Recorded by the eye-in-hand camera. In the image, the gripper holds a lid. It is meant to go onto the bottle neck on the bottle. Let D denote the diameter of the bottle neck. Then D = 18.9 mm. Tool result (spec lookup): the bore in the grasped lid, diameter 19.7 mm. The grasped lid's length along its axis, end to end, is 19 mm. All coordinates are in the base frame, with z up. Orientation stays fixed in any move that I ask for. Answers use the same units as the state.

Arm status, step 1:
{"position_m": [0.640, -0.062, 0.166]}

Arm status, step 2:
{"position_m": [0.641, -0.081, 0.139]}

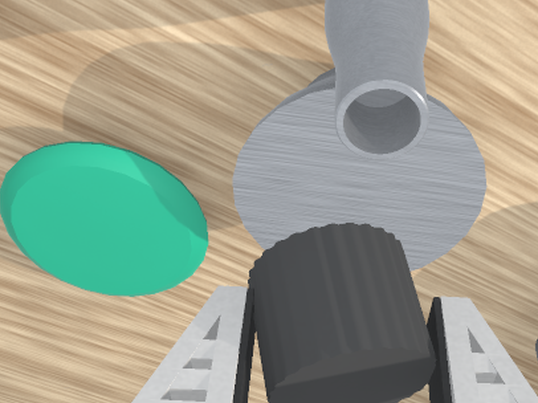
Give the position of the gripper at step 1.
[0.640, -0.062, 0.166]
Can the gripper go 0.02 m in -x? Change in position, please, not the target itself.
[-0.020, 0.000, 0.000]
